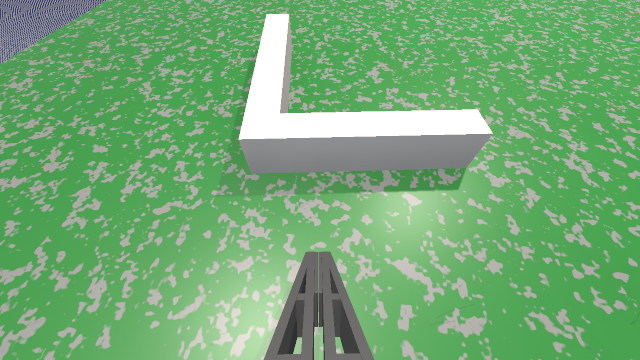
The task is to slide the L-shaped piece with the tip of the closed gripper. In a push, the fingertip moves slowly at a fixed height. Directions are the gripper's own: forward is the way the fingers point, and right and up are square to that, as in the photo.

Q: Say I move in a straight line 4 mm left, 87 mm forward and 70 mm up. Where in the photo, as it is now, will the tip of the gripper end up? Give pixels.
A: (311, 101)

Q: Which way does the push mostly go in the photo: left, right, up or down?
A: up

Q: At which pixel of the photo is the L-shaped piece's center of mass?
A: (311, 101)

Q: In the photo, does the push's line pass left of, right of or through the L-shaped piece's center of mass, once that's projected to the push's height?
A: Through it

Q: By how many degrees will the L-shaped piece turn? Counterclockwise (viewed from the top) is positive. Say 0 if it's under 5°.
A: 0

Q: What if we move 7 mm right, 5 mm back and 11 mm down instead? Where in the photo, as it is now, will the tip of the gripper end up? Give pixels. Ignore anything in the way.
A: (334, 296)
